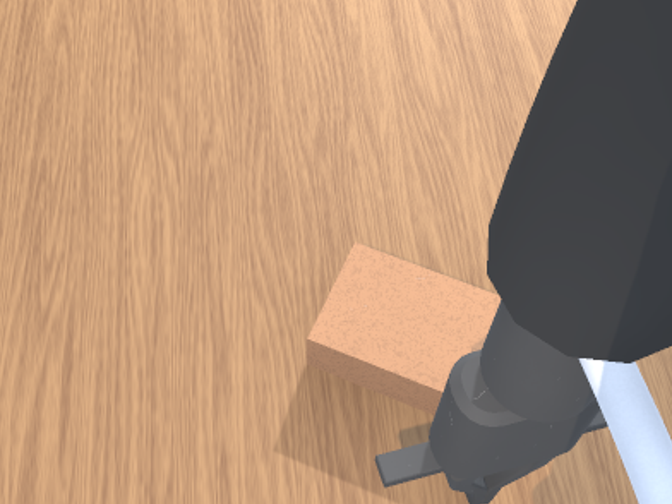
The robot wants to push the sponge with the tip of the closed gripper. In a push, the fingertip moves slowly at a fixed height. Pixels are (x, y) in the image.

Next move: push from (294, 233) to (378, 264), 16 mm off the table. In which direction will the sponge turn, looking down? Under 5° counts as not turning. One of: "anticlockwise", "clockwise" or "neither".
clockwise
